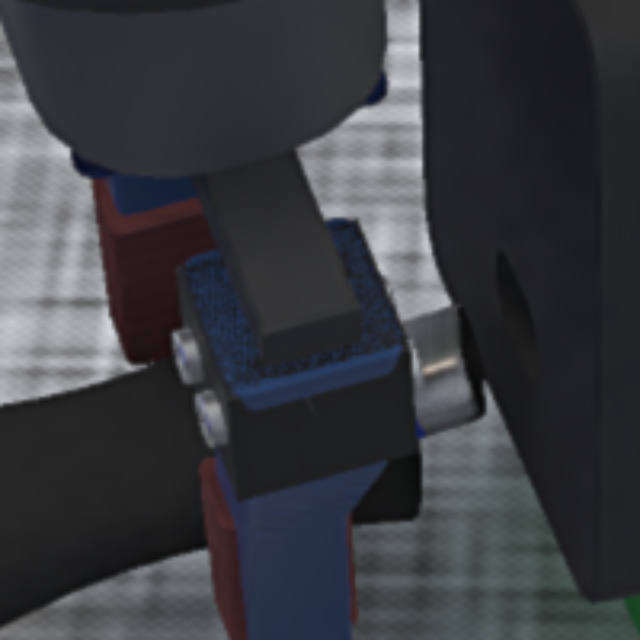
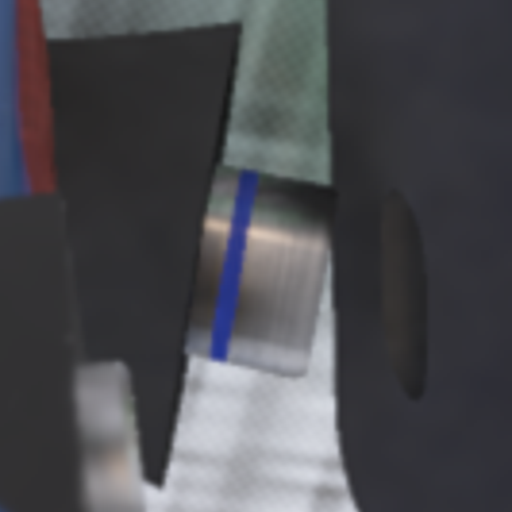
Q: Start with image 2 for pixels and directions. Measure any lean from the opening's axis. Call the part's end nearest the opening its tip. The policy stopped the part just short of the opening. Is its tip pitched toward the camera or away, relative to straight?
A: Its tip is pitched toward the camera.
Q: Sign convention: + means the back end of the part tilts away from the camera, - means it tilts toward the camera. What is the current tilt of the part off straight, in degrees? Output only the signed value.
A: +11
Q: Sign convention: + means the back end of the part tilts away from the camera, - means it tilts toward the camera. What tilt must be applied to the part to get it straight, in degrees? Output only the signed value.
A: -11
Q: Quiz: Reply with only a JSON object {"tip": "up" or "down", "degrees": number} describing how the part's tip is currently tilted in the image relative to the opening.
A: {"tip": "down", "degrees": 18}
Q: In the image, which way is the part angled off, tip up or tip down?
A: Tip down
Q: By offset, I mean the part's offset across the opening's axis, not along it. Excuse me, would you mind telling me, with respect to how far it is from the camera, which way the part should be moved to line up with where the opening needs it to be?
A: Nearer the camera
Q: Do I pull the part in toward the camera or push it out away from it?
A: Pull it in toward the camera, 4.3 mm.
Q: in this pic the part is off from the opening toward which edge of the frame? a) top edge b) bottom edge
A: a
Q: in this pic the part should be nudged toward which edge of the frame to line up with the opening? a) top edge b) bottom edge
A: b
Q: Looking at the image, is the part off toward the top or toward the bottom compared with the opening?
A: It's off toward the top of the image.
